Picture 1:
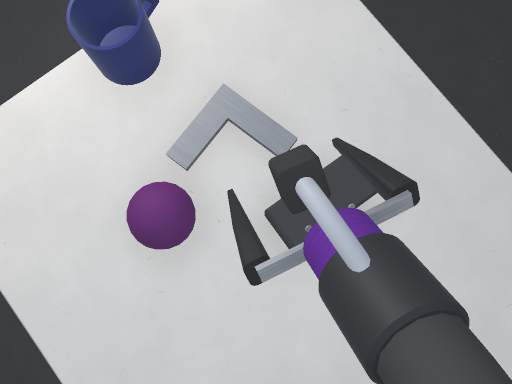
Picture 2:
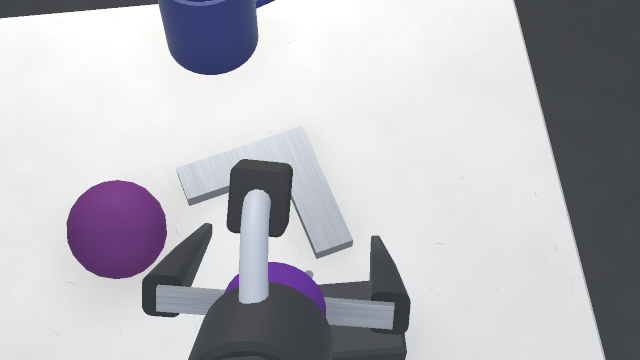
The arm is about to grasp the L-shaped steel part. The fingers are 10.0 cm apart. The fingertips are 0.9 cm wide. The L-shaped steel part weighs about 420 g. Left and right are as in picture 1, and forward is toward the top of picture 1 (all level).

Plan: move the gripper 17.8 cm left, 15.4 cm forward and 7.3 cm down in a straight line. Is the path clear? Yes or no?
Yes
